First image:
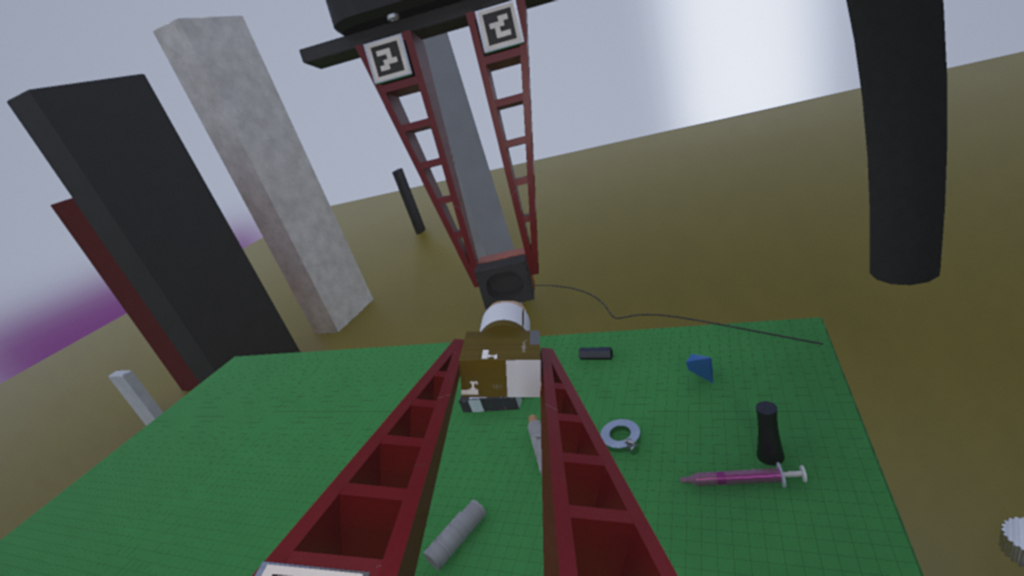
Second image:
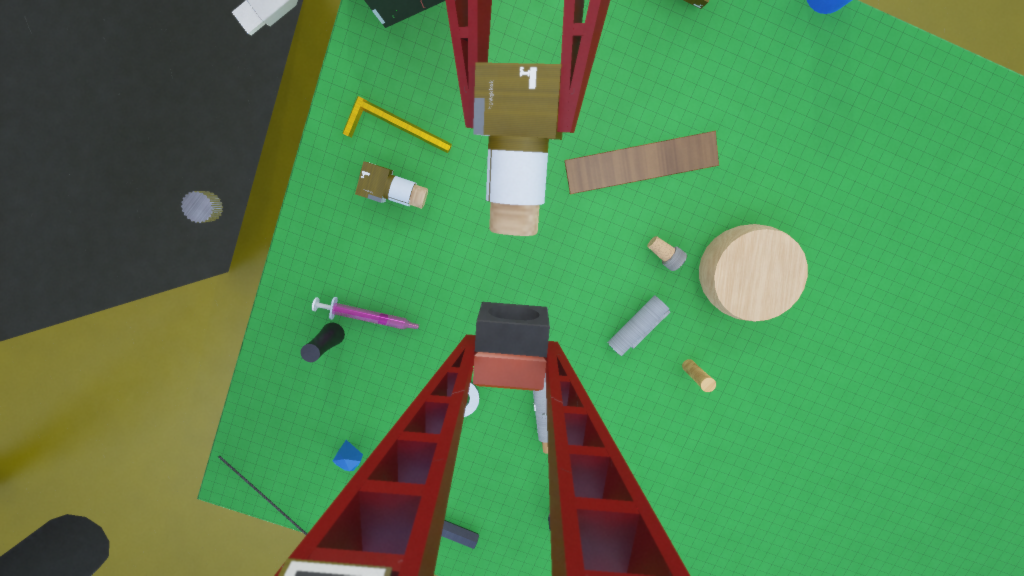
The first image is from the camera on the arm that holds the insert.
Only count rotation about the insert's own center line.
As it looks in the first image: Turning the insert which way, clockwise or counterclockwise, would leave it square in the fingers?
Clockwise
